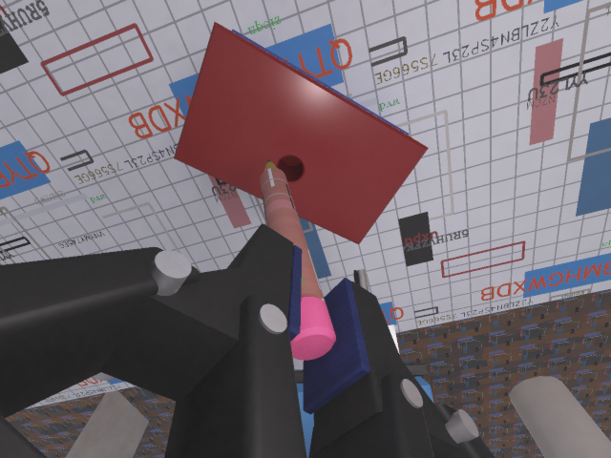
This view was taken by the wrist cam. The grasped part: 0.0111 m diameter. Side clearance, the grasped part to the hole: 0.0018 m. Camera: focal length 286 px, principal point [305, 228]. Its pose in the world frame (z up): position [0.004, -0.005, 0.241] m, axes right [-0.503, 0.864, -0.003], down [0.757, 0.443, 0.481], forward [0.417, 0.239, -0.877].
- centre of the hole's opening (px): [290, 169]
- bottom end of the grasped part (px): [268, 160]
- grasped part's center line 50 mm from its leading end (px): [281, 218]
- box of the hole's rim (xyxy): [276, 156, 303, 182]
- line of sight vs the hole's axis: 17 deg
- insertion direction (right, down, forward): [0.00, -0.48, 0.88]
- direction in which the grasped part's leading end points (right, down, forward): [-0.19, -0.58, 0.79]
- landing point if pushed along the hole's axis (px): [272, 151]
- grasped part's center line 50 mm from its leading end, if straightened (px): [250, 202]
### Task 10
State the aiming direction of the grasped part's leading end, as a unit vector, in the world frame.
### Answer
[-0.01, -0.23, -0.97]
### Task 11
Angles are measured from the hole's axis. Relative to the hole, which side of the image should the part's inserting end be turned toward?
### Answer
Right
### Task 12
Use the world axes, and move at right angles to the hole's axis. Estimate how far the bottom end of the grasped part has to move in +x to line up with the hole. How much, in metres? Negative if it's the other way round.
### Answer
0.004
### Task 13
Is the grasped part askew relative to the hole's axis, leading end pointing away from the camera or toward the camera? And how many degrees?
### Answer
toward, 4 deg
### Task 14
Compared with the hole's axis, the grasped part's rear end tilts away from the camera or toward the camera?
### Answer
away
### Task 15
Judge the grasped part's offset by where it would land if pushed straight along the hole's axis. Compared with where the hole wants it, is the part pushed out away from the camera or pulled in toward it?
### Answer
Pulled in
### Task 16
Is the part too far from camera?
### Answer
No
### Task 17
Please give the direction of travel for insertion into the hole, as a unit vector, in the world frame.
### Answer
[0.00, 0.00, -1.00]
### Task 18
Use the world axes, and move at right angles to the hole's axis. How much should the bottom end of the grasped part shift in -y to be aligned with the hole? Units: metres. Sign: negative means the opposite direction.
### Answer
-0.013
